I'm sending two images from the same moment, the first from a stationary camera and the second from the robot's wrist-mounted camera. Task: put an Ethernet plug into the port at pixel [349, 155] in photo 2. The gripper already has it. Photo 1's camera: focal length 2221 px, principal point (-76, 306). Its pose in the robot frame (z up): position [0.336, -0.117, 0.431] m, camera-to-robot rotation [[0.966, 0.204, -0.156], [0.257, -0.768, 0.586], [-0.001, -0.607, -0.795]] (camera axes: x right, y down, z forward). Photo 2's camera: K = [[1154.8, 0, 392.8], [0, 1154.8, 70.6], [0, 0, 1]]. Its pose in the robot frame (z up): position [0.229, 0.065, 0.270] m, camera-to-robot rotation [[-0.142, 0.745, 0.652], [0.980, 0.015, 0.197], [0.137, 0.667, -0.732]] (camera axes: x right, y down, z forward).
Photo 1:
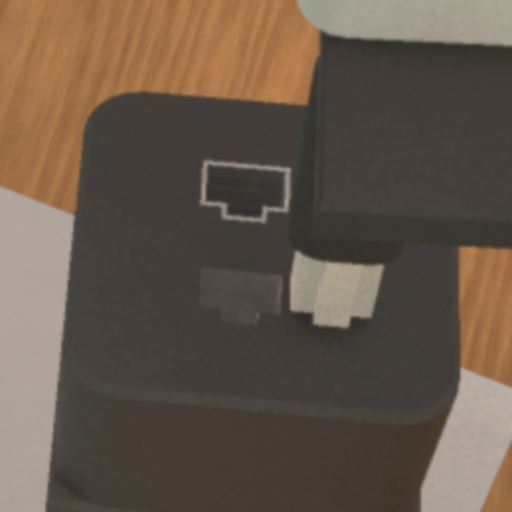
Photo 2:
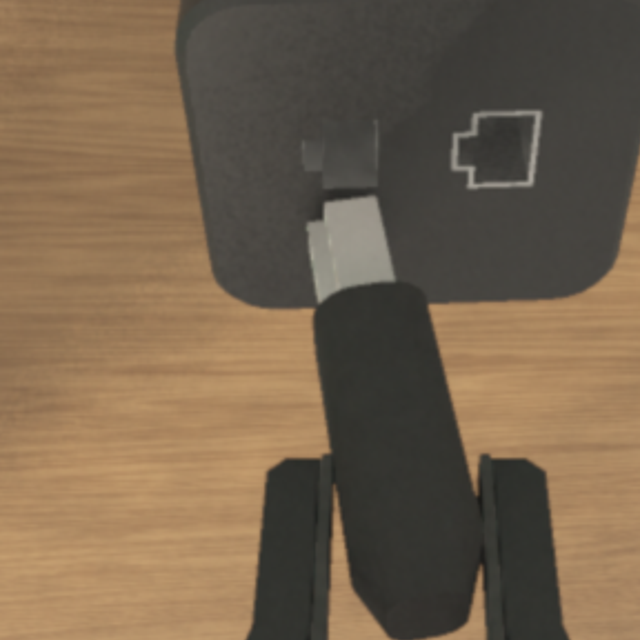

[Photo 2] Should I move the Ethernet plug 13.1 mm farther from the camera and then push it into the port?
No. That move goes the wrong way. Swing the Ethernet plug's rear end 7.6° left, pivoting on its tip. Shift the Ethernet plug 13.1 mm closer to the camera. Then push it straight in.

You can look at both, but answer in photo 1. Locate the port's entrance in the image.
(240, 290)

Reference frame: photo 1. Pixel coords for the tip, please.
(330, 298)

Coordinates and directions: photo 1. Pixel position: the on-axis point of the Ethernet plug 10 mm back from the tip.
(340, 253)

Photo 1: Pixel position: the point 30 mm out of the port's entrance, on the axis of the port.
(264, 171)

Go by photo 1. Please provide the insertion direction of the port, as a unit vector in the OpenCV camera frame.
[0.01, 0.53, 0.85]

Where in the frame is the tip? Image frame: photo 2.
(350, 228)

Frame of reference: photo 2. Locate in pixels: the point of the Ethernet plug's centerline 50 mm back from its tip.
(428, 616)

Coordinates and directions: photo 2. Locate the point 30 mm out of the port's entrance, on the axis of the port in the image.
(354, 366)

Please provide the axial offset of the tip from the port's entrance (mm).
0.6 mm

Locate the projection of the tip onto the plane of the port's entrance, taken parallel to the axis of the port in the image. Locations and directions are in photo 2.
(350, 224)

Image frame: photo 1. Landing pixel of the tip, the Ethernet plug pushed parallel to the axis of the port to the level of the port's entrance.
(329, 300)
